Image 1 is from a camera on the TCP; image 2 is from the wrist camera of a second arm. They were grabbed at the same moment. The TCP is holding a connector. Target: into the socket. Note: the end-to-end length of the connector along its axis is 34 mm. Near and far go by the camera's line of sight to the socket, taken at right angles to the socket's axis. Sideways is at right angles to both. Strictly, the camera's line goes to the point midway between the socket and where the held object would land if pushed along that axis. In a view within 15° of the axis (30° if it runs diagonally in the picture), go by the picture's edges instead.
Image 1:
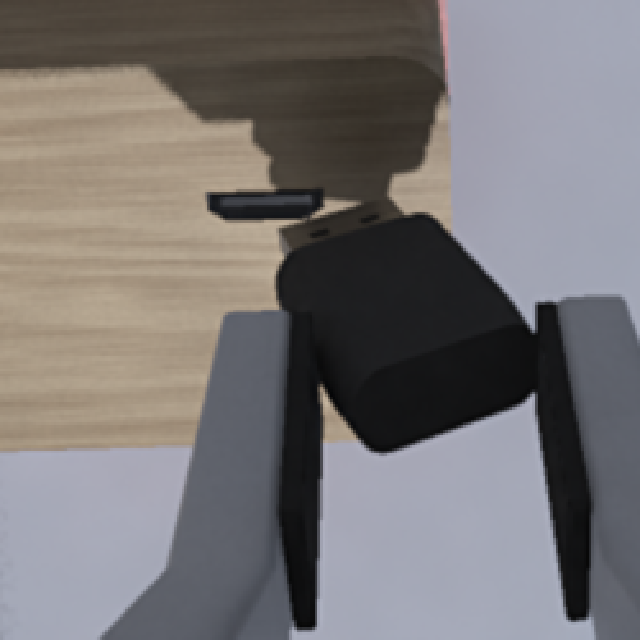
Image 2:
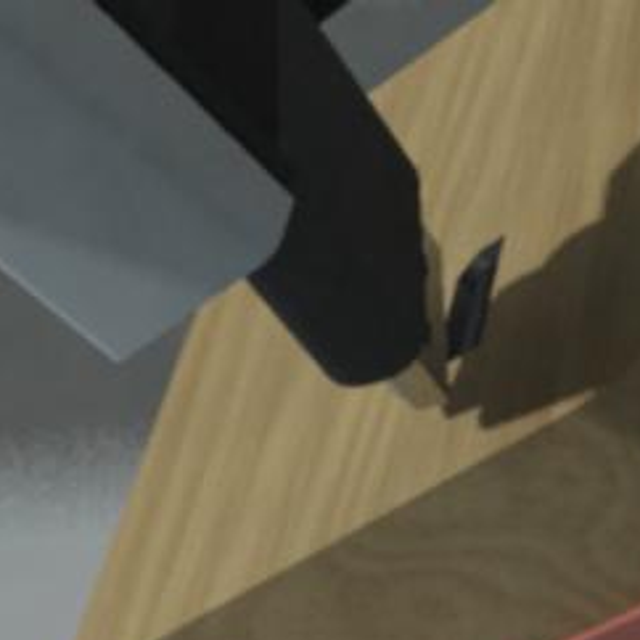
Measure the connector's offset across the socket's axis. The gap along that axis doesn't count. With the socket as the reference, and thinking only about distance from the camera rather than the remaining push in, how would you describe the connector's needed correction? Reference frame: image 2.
Further from the camera

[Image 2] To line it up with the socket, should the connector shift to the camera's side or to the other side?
the other side

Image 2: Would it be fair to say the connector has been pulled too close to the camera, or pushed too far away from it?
pulled

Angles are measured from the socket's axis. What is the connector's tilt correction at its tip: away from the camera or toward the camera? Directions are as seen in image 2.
The tip needs 29° toward the camera.

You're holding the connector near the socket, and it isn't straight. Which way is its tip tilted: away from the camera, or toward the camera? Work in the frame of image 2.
away

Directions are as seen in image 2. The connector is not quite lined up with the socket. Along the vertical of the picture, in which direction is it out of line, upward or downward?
Downward

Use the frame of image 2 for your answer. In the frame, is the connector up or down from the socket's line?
It's down from the line in the frame.
